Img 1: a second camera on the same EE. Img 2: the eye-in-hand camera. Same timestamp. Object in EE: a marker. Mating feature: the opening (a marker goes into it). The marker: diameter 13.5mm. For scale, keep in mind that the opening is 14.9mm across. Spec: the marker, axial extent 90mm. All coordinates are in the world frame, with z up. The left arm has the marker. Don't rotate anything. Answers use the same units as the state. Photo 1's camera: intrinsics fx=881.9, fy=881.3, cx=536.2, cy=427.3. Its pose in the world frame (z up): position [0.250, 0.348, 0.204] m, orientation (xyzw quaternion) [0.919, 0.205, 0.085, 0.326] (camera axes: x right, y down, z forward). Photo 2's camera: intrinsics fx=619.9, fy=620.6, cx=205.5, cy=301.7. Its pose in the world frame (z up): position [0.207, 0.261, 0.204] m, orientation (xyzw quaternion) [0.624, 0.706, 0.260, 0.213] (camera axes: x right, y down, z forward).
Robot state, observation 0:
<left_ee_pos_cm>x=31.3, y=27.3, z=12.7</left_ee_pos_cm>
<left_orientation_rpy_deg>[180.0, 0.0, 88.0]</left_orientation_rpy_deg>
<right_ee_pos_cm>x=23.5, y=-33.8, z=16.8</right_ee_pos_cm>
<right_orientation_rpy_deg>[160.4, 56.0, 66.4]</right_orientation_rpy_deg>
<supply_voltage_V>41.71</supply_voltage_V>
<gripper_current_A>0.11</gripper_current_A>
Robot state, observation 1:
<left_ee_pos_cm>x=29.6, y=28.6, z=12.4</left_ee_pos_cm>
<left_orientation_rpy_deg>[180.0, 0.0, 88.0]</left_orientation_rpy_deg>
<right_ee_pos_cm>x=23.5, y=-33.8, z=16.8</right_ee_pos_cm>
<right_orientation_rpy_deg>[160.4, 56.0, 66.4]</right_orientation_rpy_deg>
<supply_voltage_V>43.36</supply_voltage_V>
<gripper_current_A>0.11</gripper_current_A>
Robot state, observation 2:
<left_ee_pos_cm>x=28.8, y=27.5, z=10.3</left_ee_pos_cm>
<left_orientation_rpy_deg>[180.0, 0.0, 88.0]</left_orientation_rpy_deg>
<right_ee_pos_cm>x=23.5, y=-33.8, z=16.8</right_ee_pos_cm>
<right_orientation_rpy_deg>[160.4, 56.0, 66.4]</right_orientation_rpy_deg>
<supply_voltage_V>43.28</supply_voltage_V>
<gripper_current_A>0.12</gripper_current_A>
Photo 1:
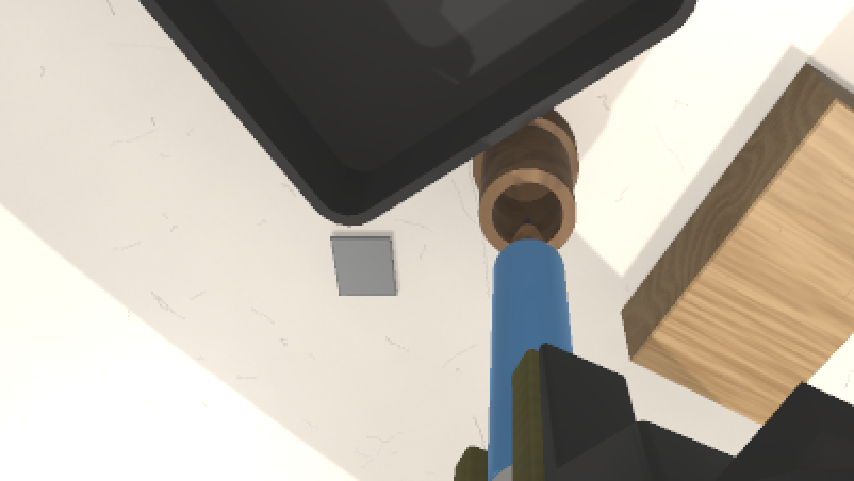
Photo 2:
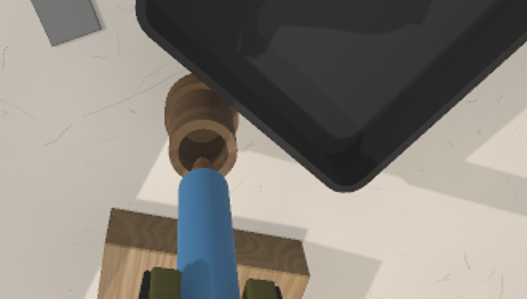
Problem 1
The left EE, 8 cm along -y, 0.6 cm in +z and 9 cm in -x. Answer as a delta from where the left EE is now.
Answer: x=-9.0, y=-8.0, z=0.6
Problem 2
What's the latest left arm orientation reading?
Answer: [180.0, 0.0, 88.0]
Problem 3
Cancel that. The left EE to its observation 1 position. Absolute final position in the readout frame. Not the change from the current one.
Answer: x=29.6, y=28.6, z=12.4
